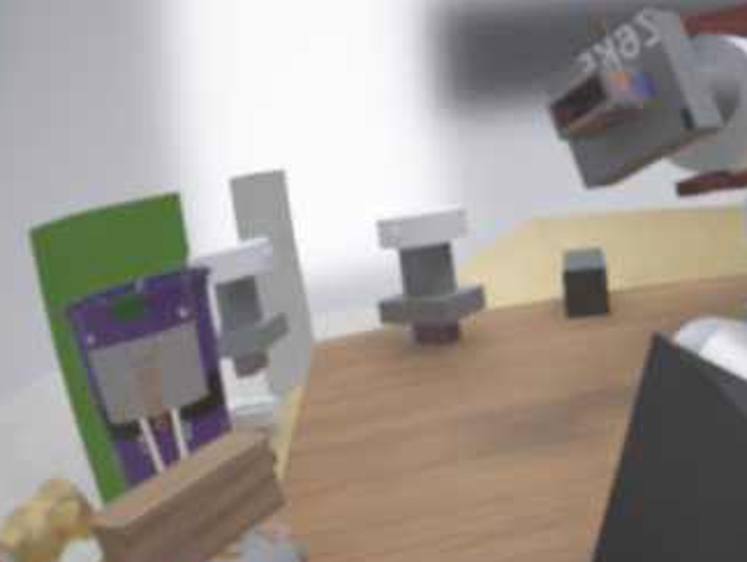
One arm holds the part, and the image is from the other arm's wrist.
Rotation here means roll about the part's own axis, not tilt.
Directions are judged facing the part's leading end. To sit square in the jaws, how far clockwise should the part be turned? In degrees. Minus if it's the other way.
16.8
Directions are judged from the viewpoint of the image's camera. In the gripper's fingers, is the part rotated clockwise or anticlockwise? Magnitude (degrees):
16.8° anticlockwise
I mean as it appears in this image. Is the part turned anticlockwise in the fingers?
Yes
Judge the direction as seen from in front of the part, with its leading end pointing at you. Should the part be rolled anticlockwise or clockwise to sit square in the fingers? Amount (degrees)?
16.8° clockwise
